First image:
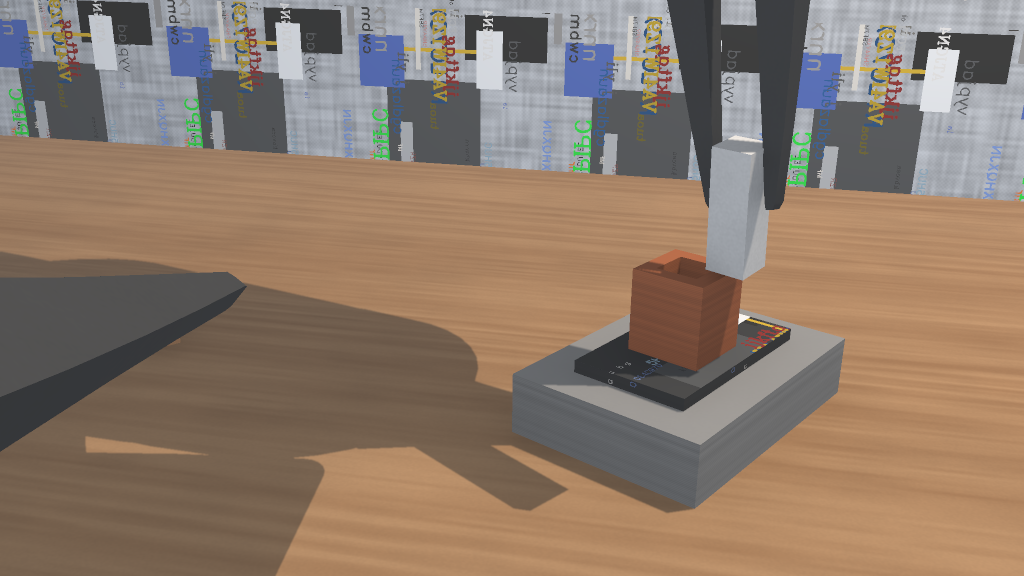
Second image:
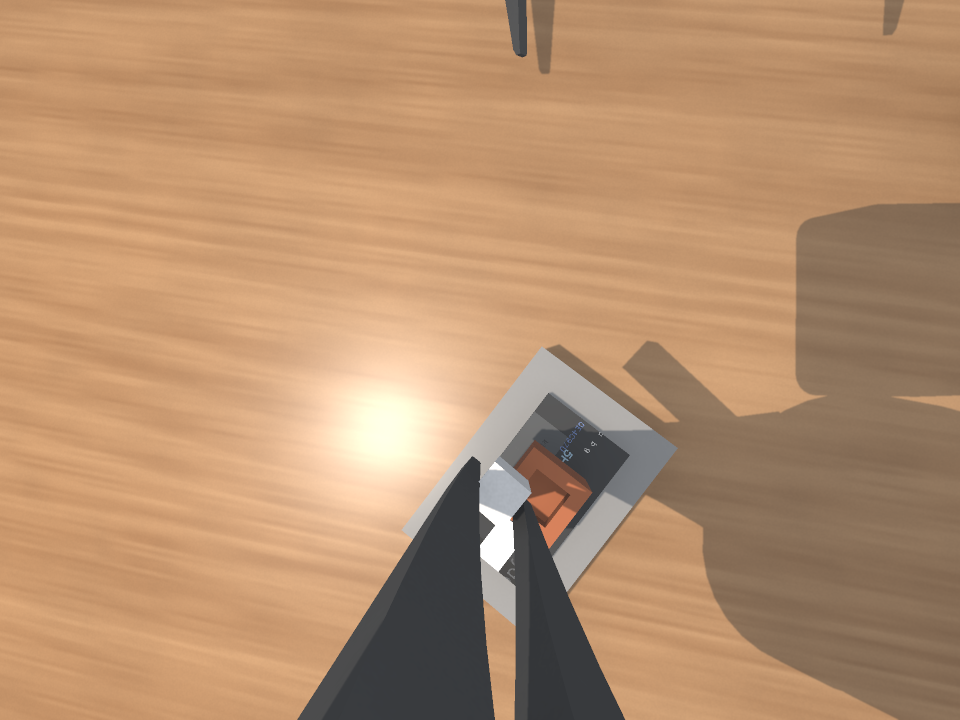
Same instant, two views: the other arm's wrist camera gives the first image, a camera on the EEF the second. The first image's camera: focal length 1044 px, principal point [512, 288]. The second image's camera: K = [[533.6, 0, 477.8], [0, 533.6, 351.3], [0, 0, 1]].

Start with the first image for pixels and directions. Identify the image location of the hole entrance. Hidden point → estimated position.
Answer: [688, 267]

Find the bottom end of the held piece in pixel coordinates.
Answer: [735, 267]

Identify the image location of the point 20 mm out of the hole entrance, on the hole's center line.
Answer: [694, 190]

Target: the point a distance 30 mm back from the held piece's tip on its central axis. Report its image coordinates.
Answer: [742, 151]

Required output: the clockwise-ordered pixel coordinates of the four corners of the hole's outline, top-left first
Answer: [656, 268], [680, 256], [720, 266], [696, 279]

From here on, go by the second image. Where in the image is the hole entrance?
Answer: [541, 498]

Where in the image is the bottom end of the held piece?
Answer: [501, 482]

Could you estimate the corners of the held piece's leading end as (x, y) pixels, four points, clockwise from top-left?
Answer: [499, 455], [528, 480], [504, 510], [475, 484]

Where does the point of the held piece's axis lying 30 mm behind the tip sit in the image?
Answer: [498, 494]

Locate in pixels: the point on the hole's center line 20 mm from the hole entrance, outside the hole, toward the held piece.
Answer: [541, 514]

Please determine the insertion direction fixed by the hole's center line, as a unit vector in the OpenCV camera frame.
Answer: [0.11, 0.07, 0.99]

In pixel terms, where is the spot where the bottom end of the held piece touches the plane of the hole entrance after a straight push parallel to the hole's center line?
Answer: [502, 481]

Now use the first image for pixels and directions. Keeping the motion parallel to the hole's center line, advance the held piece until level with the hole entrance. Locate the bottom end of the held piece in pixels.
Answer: [734, 274]

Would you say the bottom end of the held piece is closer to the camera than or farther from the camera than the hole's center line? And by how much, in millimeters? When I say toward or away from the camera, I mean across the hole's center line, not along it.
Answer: closer, 2.5 mm

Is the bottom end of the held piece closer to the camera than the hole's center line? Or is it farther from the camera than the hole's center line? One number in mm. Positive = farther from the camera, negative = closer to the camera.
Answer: -2.5

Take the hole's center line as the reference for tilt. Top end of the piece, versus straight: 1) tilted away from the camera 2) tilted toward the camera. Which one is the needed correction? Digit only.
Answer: 1

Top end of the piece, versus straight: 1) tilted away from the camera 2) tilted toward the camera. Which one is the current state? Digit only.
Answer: 2

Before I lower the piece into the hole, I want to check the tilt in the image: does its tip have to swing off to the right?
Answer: No

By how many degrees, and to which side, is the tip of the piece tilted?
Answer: 2° to the right
